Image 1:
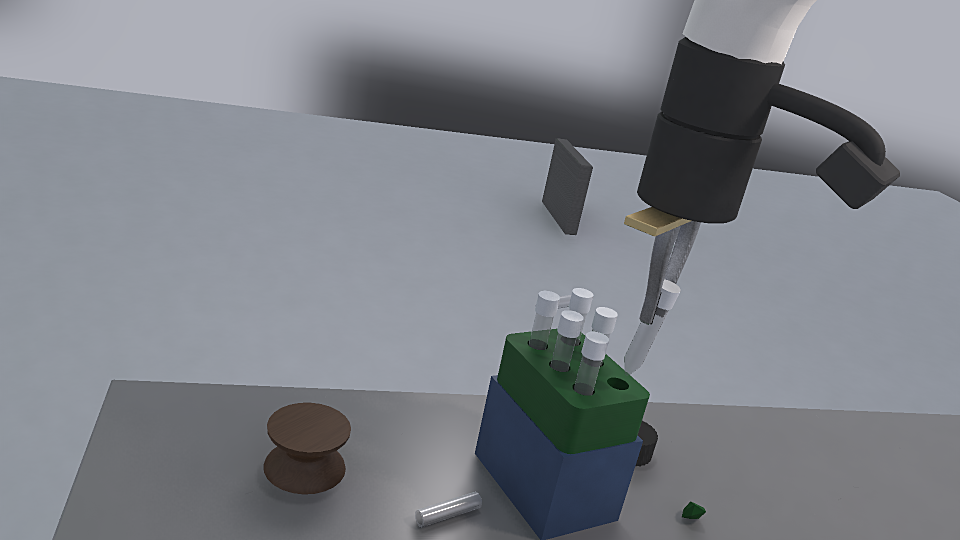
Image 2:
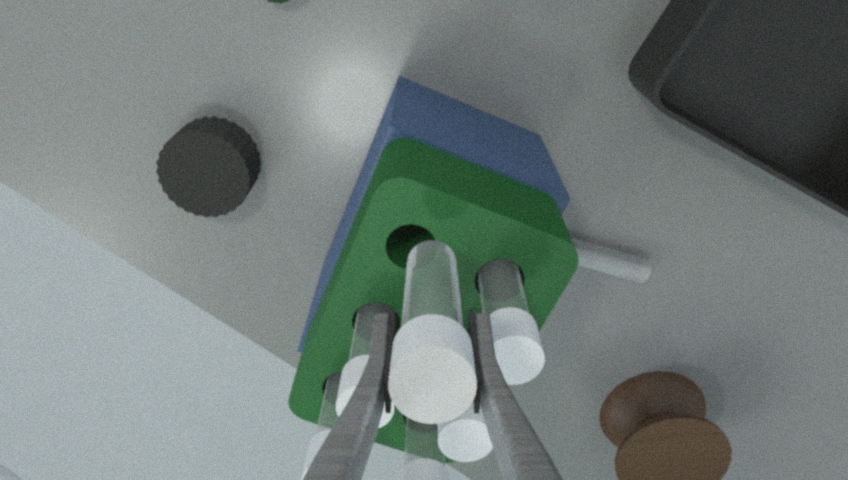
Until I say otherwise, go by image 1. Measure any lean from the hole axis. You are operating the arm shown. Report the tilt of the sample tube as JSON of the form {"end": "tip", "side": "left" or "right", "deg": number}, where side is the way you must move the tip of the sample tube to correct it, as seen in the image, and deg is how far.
{"end": "tip", "side": "right", "deg": 8}
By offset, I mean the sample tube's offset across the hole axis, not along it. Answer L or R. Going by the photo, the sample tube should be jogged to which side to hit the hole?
L
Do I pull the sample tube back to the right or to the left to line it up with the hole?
left
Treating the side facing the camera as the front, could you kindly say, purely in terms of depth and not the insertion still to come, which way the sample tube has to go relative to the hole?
Toward the back
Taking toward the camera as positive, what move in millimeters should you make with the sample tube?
-9 mm
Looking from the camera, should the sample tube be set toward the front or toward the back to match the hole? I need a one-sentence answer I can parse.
It should be set toward the back.
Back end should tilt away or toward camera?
away
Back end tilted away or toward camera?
toward
